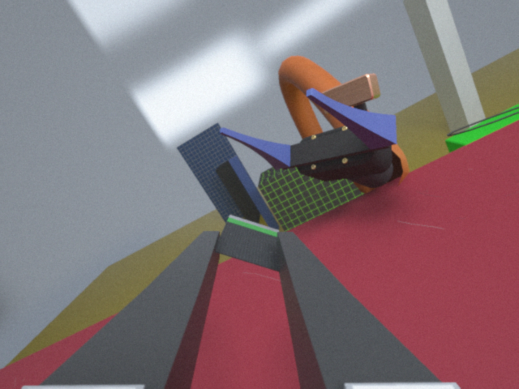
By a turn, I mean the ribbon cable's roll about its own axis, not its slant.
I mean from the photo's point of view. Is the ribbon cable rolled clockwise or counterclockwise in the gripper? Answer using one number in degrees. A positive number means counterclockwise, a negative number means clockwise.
-16
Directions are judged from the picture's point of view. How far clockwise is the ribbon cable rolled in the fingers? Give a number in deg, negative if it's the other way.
16
